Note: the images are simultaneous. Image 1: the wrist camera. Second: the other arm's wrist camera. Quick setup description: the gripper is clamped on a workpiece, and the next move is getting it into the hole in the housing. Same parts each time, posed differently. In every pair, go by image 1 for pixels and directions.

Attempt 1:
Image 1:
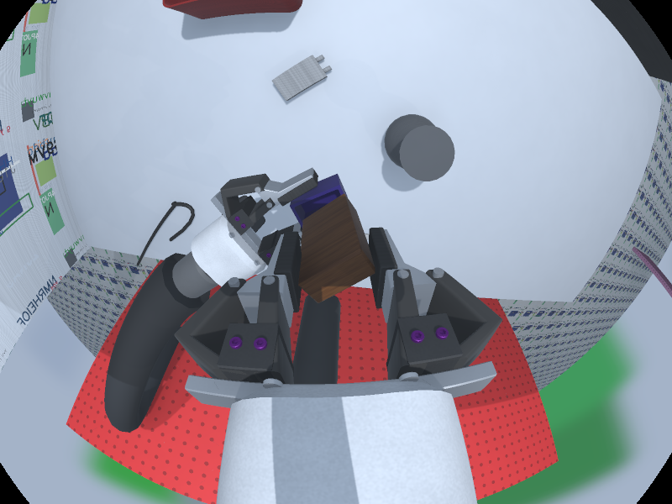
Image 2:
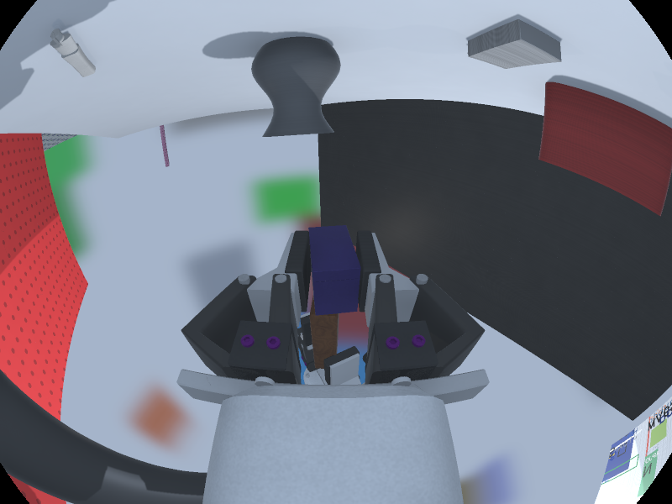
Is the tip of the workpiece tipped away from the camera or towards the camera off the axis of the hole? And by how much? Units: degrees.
0°
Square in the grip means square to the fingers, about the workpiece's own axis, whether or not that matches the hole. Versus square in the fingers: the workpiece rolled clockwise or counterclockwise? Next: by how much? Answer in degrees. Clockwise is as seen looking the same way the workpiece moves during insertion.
Counterclockwise, 31°
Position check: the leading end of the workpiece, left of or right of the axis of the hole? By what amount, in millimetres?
Right, 6.5 mm
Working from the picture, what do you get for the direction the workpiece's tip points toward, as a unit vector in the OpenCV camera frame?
[-0.07, -0.58, 0.81]

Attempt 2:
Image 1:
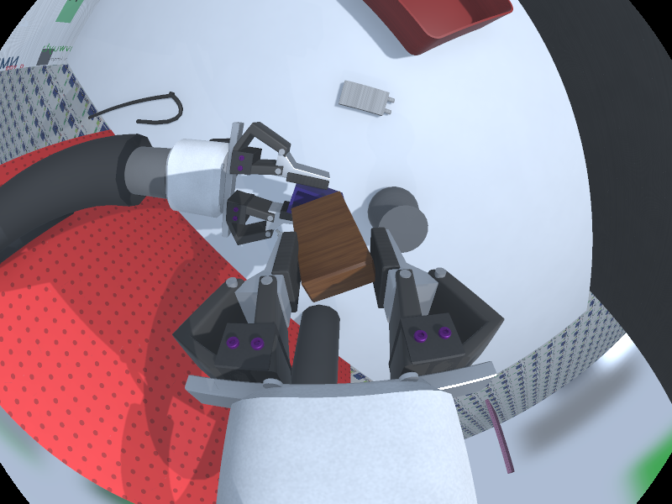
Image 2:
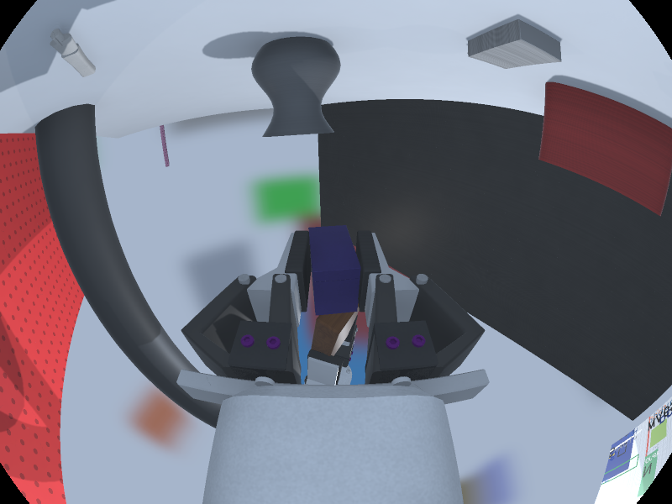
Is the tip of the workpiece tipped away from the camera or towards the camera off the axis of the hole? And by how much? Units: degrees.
Towards, 10°
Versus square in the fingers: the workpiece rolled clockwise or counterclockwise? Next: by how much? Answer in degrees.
Counterclockwise, 13°
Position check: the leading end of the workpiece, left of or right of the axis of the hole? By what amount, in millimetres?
Right, 2.1 mm
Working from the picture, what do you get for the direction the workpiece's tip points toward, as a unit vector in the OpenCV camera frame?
[-0.20, -0.67, 0.72]

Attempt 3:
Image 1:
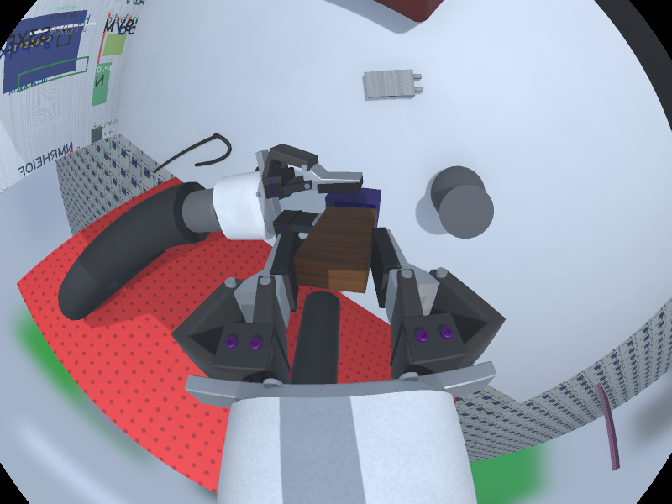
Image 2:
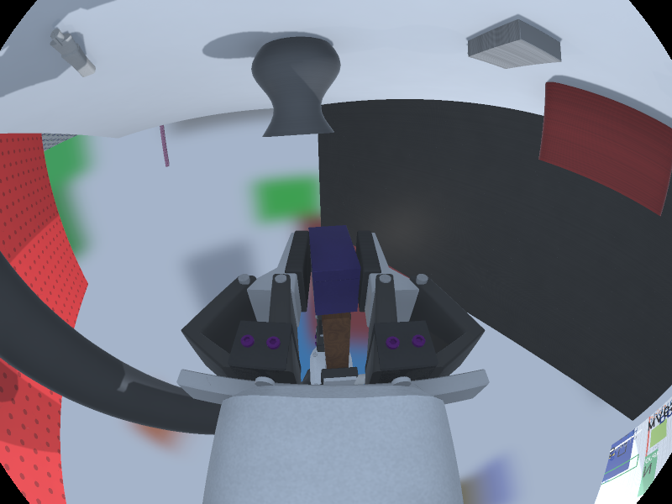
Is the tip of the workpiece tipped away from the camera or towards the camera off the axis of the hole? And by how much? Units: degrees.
Away, 1°
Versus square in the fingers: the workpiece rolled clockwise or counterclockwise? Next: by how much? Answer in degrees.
Clockwise, 1°
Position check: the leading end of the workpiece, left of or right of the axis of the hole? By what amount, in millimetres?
Right, 1.5 mm
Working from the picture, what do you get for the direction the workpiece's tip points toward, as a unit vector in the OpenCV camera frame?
[0.22, -0.54, 0.81]

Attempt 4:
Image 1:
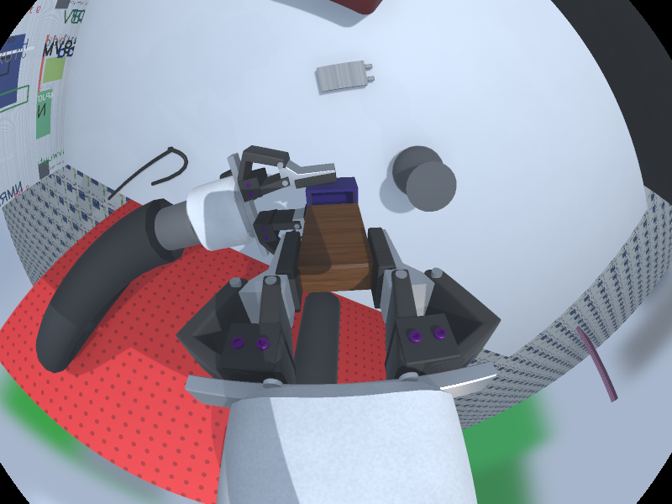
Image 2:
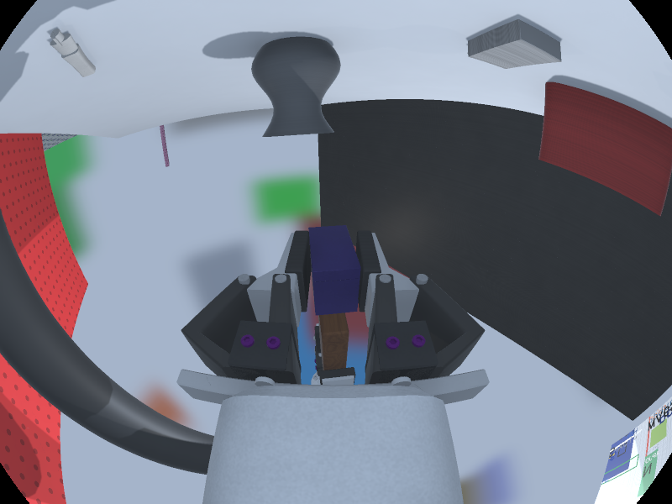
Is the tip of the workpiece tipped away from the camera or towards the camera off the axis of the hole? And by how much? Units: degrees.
0°
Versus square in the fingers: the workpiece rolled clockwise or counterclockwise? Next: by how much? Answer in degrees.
0°
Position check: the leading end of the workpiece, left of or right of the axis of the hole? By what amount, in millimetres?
0.0 mm
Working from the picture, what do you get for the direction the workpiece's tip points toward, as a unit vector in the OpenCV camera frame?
[-0.02, -0.59, 0.81]

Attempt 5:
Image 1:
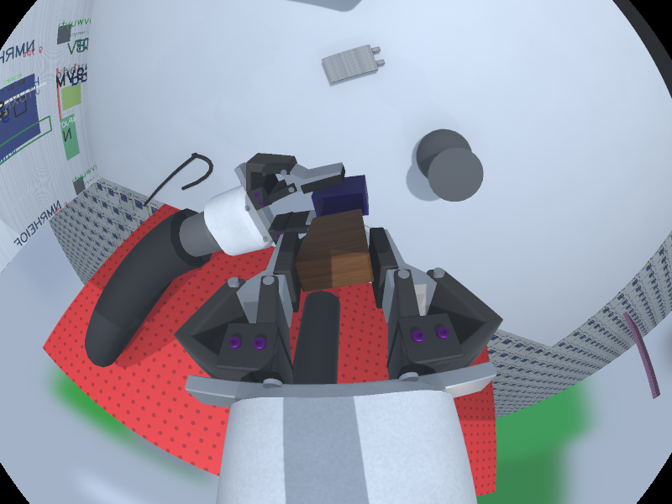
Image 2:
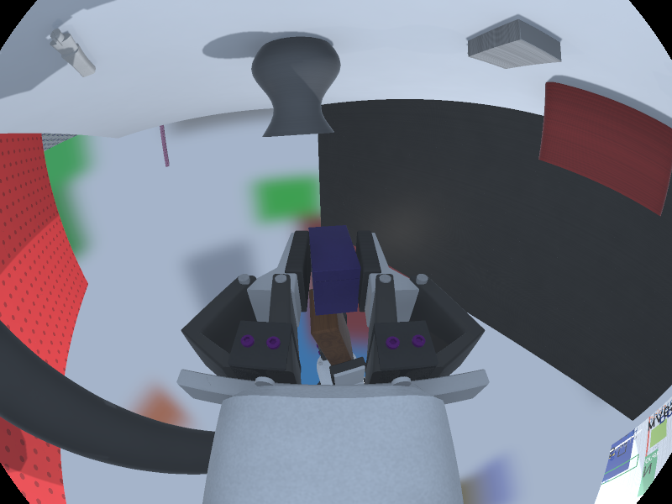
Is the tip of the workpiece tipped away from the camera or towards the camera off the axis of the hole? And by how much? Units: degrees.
Away, 14°
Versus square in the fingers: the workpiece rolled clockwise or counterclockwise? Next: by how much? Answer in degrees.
Counterclockwise, 10°
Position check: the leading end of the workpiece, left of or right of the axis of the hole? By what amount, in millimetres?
Right, 1.3 mm
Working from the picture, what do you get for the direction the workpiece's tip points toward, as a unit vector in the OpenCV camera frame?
[0.05, -0.45, 0.89]

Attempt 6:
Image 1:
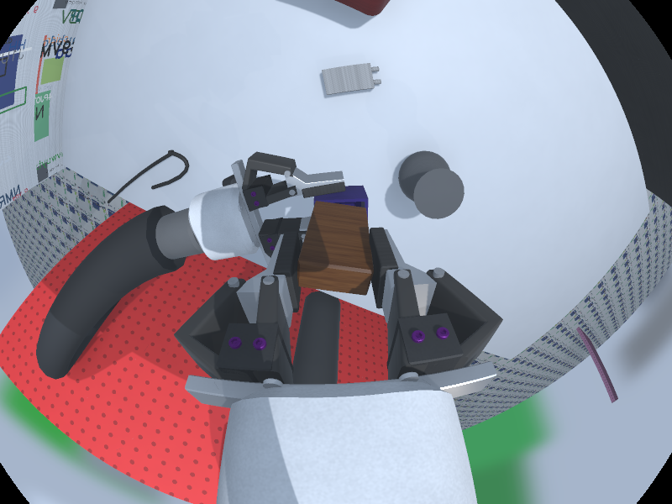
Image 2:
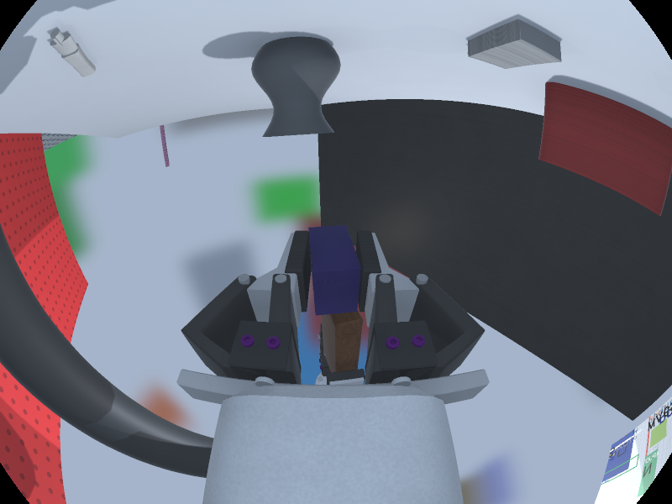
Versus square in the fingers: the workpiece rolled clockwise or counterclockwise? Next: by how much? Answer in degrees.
Clockwise, 10°
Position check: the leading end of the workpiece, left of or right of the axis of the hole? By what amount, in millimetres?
Left, 1.5 mm
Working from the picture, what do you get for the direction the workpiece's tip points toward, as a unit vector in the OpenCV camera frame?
[0.06, -0.59, 0.80]
